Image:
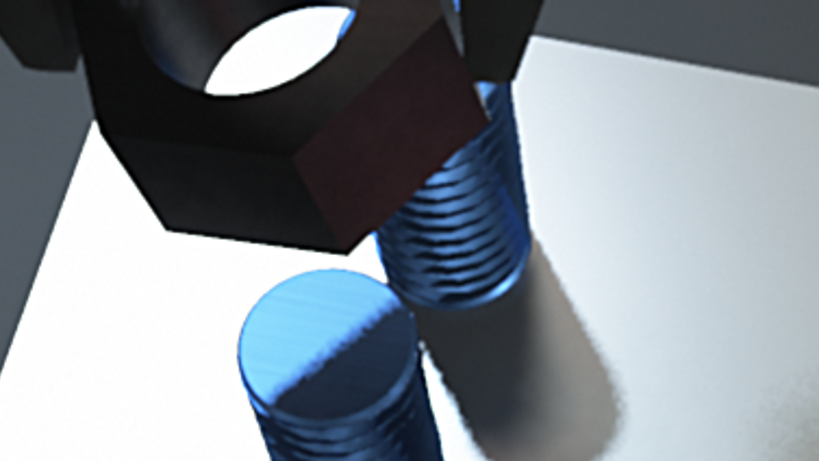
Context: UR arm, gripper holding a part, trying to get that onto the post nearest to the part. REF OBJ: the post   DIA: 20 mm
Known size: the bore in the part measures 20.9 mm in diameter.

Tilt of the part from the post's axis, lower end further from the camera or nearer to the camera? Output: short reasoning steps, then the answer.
If it were straight, the part would be seen about 35° from end-on
It's seen about 39° from end-on
Its top leans 39 - 35 = 4° further from the camera, so its lower end points nearer to the camera
So: Nearer
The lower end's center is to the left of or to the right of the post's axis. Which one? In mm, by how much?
4.4 mm right
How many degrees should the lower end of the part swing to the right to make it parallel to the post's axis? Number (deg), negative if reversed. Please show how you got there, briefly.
Lower end at (307, 101)
10 mm back along its center line: (274, 38)
If it were straight, that would be at (292, 38)
The difference has a component of 17.2 px to the left
At about 11.05 px/mm, that's 17.2 / 11.05 = 1.6 mm
Its top leans asin(1.6 / 10) = 9° that way, so its lower end points to the right
So: -9
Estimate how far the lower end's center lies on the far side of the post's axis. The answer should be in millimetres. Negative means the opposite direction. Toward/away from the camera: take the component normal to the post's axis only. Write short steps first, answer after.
Lower end at (307, 101), post at (325, 343)
Gap along the axis ≈ 34.4 mm
Pushed straight on, it lands at (353, 285)
Its miss has a component of 49.7 px further from the camera
Scale that way ≈ 8.26 px/mm
Offset = 49.7 / 8.26 = 6.0 mm
So: 6.0
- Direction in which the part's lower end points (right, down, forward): [0.19, 0.39, 0.90]
